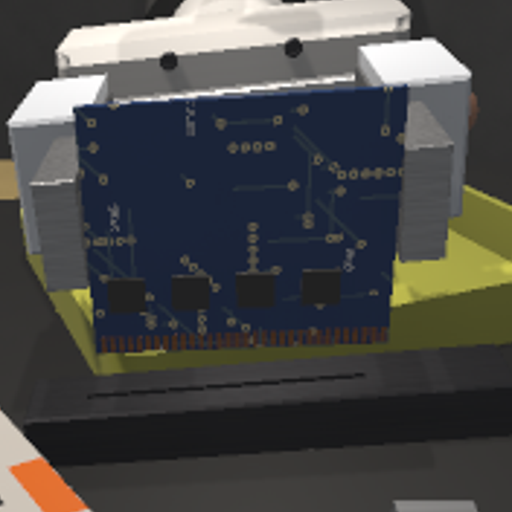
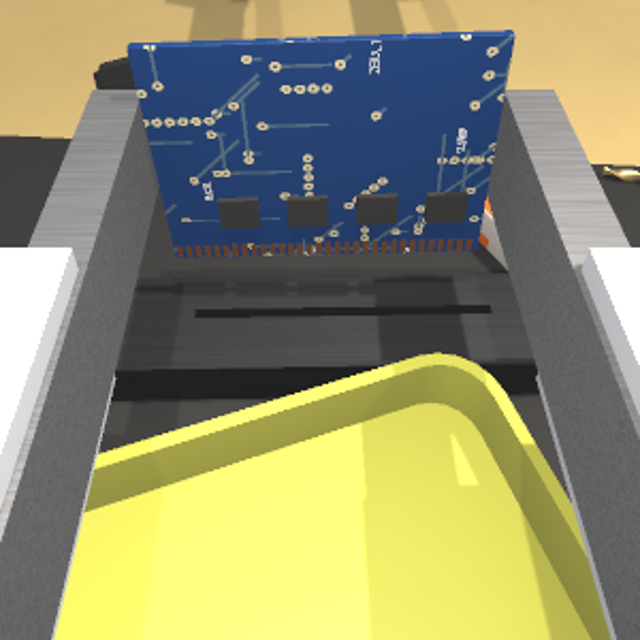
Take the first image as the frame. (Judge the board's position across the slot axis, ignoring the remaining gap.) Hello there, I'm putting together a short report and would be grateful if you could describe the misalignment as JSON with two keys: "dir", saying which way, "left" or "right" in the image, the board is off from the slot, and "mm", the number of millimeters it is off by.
{"dir": "right", "mm": 4}

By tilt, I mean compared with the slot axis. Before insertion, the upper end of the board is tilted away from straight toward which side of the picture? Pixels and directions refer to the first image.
Right

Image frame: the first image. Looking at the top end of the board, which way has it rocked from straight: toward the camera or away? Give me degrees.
Toward the camera, 1.7°

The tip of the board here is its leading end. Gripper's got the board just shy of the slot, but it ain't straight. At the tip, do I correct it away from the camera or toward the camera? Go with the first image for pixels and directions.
Toward

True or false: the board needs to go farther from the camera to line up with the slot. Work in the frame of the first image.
True

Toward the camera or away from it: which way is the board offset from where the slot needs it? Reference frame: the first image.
Toward

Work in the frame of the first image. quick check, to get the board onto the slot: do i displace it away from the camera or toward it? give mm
away from the camera, 7 mm
